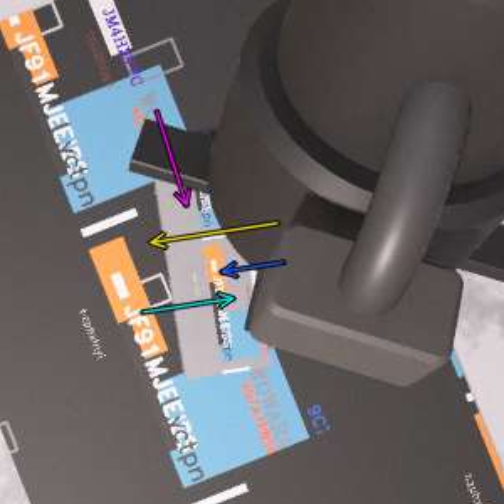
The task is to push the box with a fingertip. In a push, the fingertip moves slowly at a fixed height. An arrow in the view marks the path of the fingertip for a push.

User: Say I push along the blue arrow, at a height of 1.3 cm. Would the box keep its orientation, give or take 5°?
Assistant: Yes.

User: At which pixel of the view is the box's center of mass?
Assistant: (209, 272)

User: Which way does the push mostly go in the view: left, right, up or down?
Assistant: left

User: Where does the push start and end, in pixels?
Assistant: From (283, 262) to (222, 271)
